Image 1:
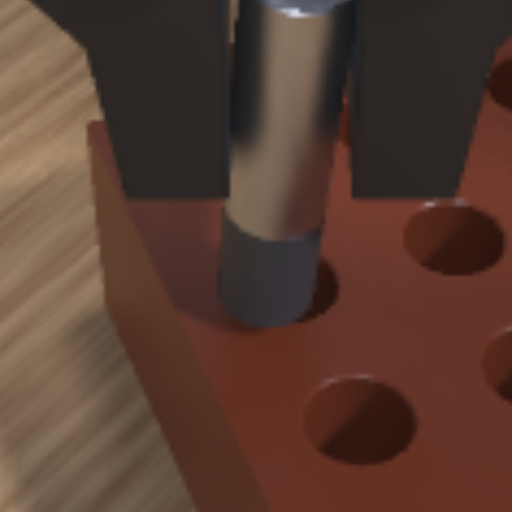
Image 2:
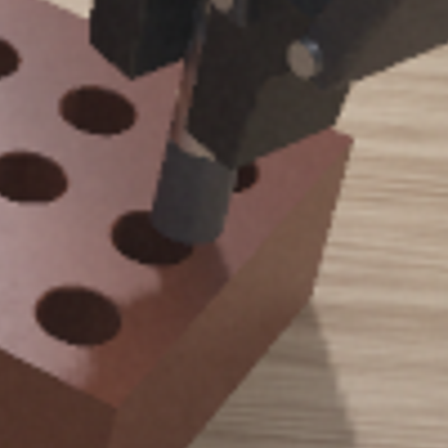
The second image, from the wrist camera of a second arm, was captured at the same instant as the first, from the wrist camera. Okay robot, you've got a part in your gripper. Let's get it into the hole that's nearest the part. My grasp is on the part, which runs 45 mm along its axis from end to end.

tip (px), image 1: [264, 291]
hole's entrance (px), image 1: [285, 283]
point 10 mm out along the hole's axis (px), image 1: [287, 218]
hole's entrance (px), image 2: [151, 237]
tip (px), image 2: [186, 224]
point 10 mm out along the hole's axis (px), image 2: [163, 183]
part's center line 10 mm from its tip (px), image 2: [199, 166]
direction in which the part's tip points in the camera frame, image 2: [-0.12, 0.84, 0.52]
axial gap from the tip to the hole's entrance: 2.6 mm
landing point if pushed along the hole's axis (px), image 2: [183, 238]
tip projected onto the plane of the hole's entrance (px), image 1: [264, 308]

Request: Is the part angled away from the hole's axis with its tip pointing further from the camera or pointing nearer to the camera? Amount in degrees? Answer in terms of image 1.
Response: 5° further

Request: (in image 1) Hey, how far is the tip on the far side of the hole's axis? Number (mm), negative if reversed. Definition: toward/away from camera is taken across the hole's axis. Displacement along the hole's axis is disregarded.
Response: -3.9

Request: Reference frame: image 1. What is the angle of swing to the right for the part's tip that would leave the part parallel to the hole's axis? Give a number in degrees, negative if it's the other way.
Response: 3

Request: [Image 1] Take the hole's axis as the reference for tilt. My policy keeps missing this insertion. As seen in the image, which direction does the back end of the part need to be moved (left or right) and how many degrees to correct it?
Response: Left, 3 degrees

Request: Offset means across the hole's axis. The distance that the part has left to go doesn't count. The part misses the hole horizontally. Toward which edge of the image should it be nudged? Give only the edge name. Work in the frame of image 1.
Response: right
